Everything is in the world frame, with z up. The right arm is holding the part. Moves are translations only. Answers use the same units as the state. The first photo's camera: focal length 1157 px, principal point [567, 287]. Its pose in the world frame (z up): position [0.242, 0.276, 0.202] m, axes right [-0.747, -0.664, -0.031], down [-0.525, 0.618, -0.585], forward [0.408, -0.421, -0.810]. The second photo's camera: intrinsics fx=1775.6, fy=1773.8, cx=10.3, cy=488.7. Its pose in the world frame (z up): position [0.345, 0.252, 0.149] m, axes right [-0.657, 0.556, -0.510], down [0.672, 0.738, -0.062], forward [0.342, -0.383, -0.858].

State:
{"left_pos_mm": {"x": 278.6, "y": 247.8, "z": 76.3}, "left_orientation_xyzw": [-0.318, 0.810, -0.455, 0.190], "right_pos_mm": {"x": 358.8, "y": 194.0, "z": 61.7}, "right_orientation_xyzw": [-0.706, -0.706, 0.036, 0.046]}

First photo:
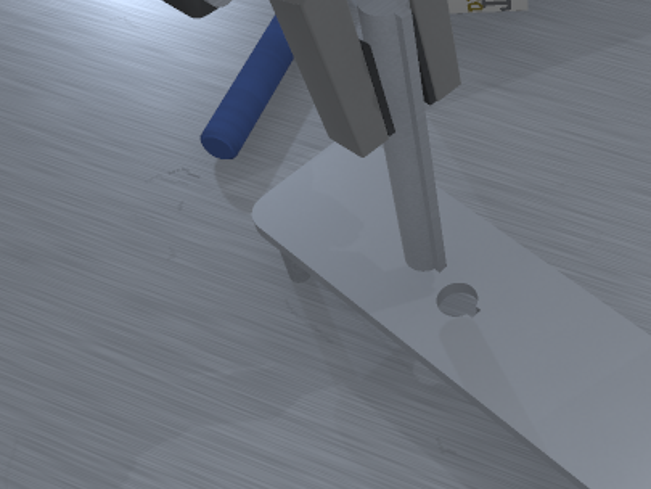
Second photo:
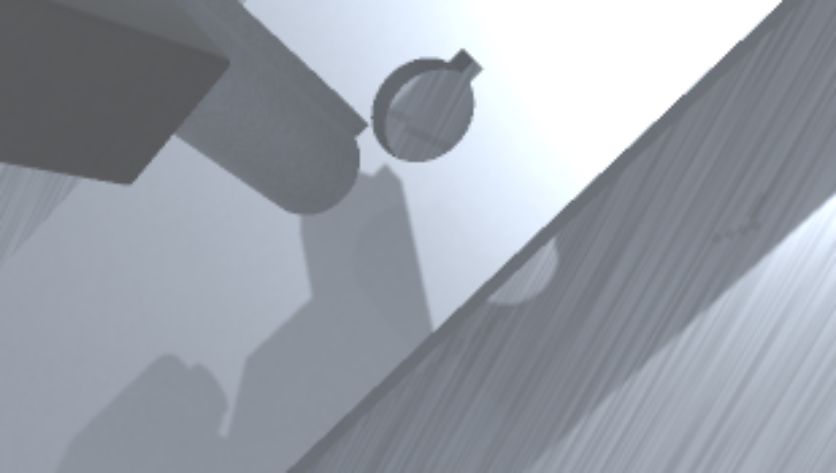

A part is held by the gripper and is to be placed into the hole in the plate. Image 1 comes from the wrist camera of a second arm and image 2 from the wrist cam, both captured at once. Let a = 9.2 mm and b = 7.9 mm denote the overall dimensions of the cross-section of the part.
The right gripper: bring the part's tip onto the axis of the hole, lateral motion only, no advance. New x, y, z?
{"x": 350.4, "y": 194.3, "z": 61.7}
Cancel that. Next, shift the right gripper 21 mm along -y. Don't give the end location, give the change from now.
{"x": 0.0, "y": -21.0, "z": 0.0}
